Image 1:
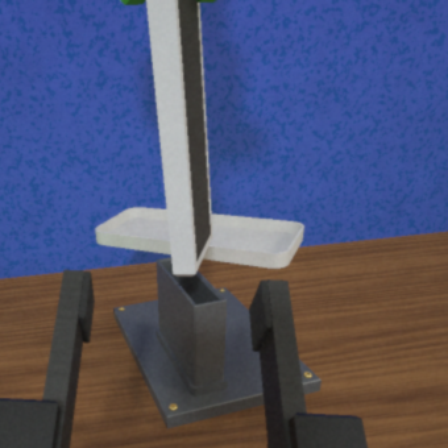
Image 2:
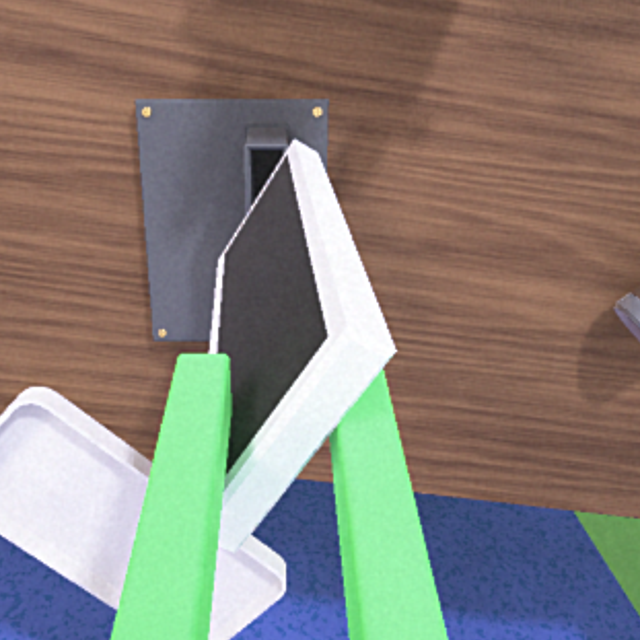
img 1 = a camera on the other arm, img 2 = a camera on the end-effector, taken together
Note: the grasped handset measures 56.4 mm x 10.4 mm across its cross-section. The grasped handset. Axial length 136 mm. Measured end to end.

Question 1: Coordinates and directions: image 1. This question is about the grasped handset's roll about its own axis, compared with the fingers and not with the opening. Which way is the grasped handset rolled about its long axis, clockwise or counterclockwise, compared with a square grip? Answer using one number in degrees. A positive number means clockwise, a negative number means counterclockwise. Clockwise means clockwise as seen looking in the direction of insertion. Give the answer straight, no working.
31

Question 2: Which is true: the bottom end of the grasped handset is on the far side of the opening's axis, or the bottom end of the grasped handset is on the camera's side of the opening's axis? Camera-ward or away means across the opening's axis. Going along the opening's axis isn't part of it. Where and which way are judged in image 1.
Camera's side

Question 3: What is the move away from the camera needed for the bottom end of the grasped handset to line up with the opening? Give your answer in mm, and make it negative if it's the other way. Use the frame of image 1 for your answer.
9.8

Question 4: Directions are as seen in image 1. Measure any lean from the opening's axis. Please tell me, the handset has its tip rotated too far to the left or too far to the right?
Too far to the right.

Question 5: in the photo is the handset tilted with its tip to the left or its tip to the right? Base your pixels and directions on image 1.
right

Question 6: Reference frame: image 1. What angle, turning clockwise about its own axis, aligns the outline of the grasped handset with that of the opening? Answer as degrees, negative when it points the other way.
-31

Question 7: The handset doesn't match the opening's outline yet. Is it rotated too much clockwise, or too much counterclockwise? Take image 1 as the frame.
It's rotated too much clockwise.

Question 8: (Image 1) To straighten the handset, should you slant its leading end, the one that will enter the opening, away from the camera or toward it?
away

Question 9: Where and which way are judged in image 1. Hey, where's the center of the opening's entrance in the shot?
[188, 277]

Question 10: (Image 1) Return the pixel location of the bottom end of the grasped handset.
[195, 256]

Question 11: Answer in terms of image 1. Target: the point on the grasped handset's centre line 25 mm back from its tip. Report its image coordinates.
[191, 208]

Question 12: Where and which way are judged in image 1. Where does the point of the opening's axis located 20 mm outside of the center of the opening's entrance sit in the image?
[187, 243]

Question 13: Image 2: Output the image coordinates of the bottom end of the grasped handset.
[266, 207]

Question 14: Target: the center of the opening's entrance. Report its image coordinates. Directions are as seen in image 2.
[266, 221]

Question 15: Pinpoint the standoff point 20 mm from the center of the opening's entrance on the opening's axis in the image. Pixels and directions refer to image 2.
[266, 236]

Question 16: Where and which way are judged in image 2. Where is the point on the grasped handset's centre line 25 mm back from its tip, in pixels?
[268, 232]

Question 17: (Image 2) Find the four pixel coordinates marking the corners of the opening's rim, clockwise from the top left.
[250, 150], [282, 150], [282, 288], [252, 288]

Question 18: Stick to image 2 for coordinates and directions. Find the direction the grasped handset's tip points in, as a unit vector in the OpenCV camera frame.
[-0.05, -0.42, 0.91]

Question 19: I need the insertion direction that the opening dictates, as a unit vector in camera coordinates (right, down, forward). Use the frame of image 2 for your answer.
[-0.01, -0.34, 0.94]

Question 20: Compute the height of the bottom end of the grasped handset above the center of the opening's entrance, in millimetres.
16.5

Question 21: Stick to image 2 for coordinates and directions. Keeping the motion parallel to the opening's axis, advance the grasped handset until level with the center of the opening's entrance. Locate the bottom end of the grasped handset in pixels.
[266, 197]

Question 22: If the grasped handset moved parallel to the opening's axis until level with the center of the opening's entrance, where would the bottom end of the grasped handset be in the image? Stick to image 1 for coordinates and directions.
[195, 285]

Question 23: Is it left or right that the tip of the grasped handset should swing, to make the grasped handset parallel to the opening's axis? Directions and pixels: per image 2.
Right

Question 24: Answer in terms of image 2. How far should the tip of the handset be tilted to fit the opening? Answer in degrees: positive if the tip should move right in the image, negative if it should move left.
+2°
